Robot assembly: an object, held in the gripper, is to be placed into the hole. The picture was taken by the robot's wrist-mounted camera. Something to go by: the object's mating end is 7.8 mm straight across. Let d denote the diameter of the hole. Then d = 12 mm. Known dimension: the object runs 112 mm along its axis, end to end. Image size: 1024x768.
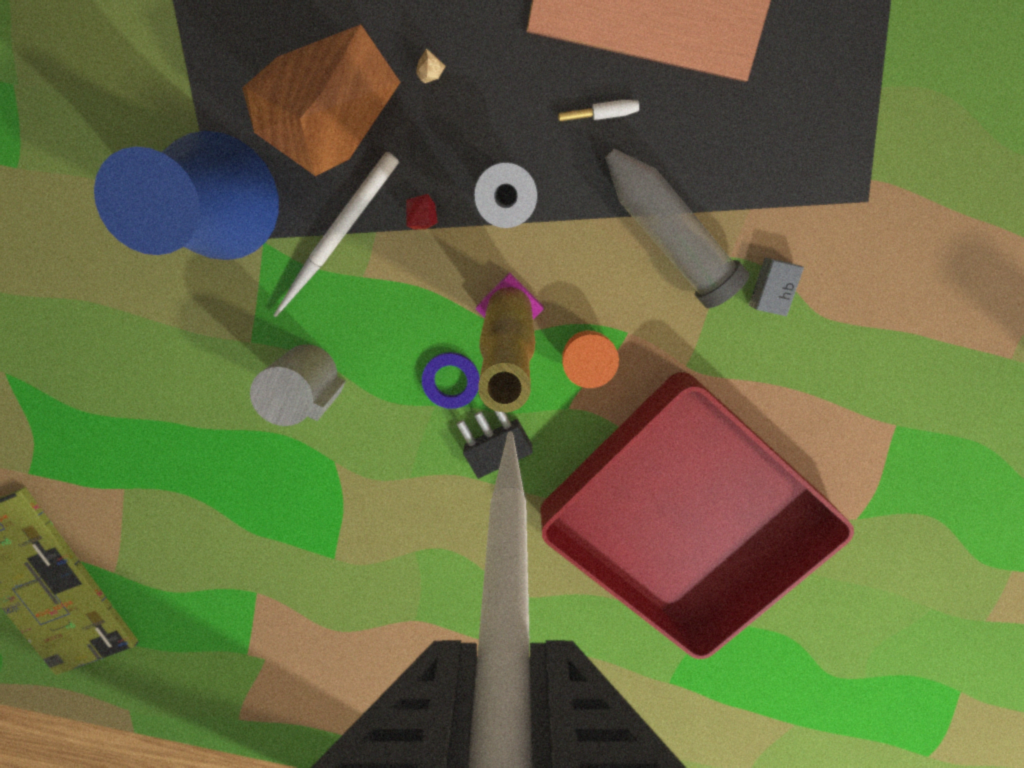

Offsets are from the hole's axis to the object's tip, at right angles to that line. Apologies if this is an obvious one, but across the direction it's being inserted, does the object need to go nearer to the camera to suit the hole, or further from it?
nearer
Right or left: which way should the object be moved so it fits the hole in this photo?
left
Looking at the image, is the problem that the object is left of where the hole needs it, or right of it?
It's right of it.
